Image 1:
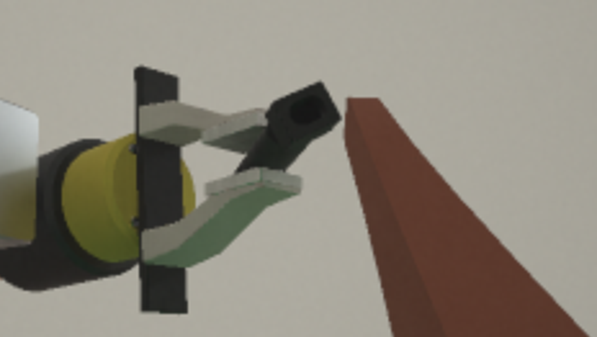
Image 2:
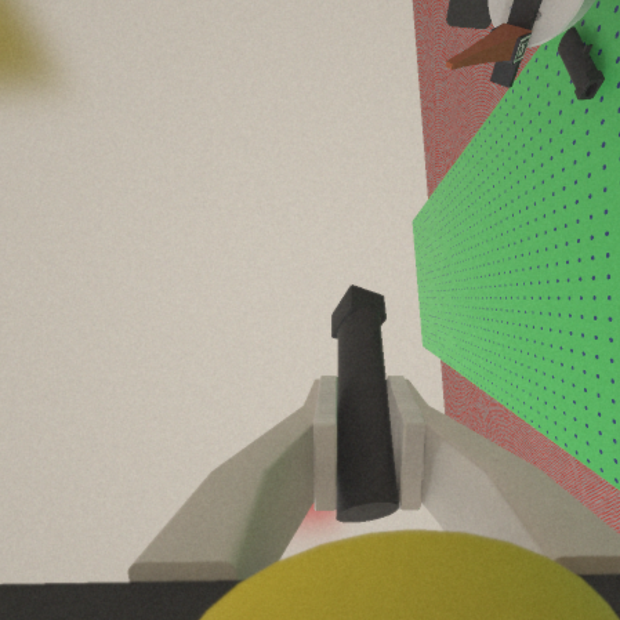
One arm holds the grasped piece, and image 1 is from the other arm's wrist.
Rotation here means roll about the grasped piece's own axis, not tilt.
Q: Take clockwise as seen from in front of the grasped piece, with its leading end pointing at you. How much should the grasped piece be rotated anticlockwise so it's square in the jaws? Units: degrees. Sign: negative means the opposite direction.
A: -24
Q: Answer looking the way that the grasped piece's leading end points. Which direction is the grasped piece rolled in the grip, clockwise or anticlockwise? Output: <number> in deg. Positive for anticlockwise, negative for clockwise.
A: -24
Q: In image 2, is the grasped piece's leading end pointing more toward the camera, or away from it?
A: away
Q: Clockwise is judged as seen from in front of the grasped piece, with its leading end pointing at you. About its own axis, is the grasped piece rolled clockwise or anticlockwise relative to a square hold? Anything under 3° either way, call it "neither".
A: anticlockwise
